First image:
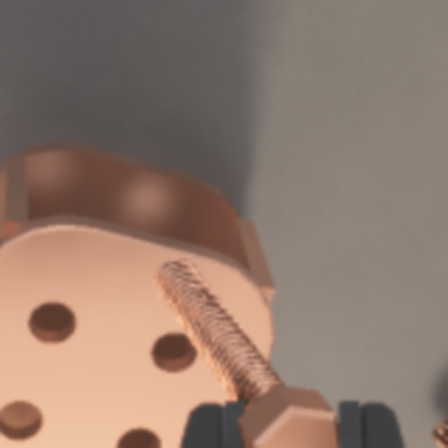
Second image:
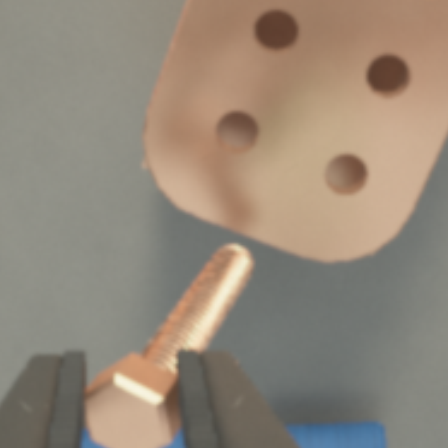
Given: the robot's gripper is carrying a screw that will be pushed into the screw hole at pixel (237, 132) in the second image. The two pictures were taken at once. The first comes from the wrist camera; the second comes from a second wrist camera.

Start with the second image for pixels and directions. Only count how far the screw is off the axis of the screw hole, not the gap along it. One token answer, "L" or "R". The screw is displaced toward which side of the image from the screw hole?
R

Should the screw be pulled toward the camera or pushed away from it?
pulled

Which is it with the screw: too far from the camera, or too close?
Too far from the camera, 16.5 mm.

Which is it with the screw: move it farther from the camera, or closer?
Move it closer to the camera, 16.5 mm.

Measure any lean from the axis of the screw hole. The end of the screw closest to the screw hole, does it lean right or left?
It leans right.

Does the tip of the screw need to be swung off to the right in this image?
No.

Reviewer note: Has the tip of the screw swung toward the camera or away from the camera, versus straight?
The tip has swung 2° toward the camera.
